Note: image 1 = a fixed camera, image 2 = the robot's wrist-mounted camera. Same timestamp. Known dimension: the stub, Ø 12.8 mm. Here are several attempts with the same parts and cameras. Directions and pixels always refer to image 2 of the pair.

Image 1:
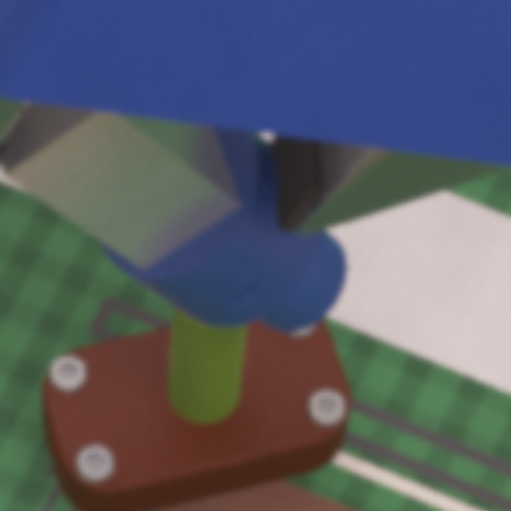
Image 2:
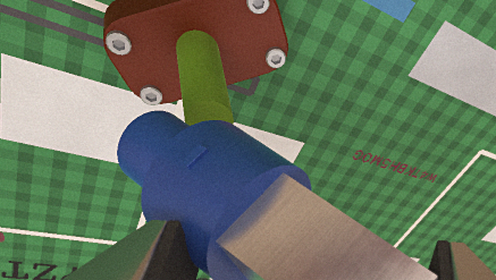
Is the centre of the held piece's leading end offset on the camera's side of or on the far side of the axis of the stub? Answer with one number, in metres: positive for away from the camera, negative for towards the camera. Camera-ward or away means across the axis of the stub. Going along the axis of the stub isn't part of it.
-0.003
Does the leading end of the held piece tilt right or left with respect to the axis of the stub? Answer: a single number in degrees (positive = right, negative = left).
-34.2
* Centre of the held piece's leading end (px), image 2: [152, 146]
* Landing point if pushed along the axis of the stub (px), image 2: [150, 111]

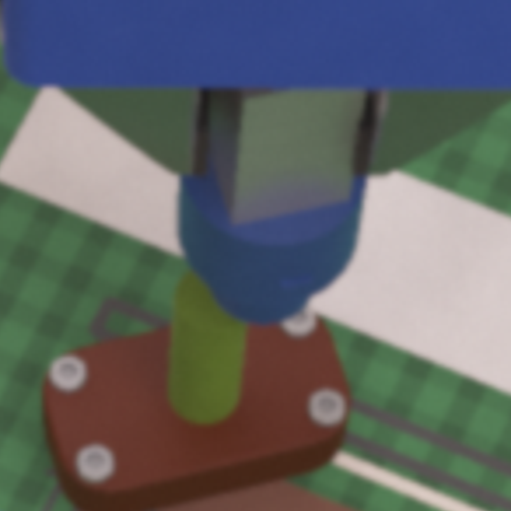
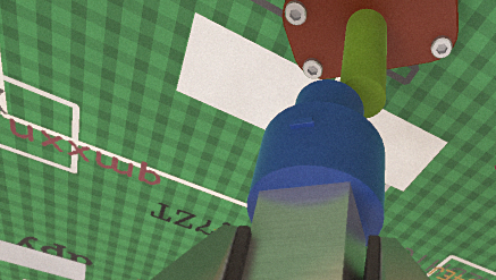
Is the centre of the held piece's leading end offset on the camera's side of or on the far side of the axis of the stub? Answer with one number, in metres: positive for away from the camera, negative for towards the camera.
+0.003
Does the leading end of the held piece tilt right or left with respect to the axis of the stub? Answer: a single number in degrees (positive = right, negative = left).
0.0
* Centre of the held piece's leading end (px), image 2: [329, 110]
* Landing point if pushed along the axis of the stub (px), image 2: [330, 103]

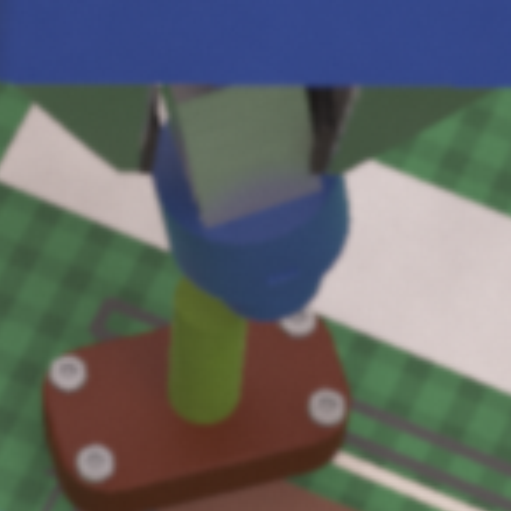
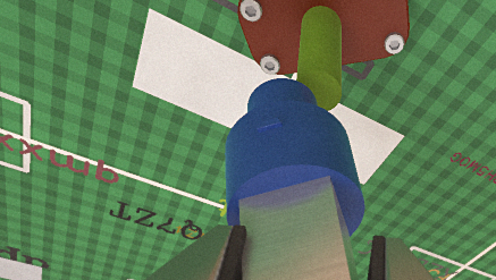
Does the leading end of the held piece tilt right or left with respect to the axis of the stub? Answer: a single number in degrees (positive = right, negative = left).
-8.8
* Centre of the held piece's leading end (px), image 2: [282, 109]
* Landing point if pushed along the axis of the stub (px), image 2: [285, 90]
